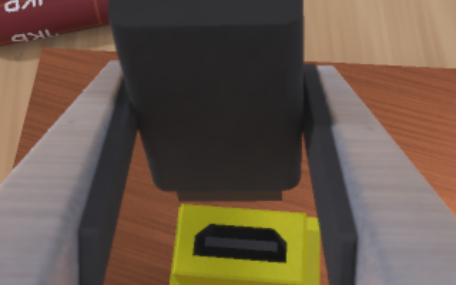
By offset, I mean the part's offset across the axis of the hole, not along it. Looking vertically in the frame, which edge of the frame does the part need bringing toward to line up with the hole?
The bottom edge

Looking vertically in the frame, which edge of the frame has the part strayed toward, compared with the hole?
The top edge

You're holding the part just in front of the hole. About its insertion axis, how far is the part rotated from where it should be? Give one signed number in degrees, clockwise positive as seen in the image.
-5°

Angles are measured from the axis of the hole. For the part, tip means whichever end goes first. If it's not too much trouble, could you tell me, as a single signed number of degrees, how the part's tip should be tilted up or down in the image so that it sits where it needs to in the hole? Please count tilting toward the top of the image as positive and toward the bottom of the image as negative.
+6°

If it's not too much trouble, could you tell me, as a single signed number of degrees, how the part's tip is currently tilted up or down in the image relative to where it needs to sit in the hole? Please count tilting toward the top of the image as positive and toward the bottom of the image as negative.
-6°

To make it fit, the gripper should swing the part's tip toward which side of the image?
Right

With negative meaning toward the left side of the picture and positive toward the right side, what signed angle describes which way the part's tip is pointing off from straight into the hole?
-2°
